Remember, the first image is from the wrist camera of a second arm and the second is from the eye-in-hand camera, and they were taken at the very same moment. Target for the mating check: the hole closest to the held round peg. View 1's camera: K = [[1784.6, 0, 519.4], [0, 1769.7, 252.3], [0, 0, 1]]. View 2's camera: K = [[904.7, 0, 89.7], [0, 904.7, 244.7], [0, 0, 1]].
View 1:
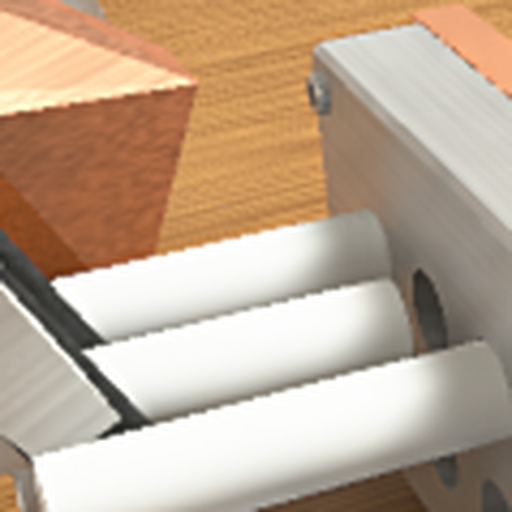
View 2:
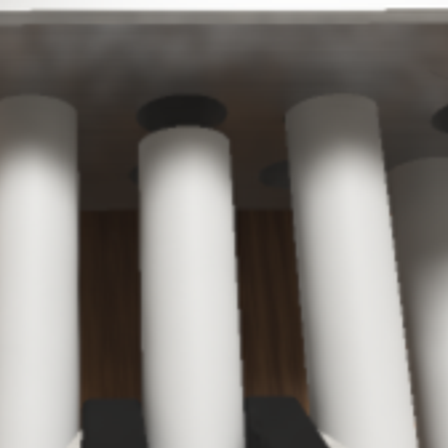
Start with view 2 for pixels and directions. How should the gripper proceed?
It's lined up and straight, so push it straight in.
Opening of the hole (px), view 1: (429, 315)
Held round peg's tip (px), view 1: (396, 324)
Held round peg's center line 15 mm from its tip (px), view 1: (271, 355)
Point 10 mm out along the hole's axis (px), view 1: (348, 336)
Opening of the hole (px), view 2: (181, 115)
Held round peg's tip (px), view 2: (183, 146)
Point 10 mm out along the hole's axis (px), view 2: (184, 191)
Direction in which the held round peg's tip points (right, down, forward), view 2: [0.00, -0.95, 0.32]
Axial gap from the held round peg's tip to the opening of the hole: 4 mm
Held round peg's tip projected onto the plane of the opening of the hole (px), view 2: (182, 115)
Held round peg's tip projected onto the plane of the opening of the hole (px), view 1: (430, 315)
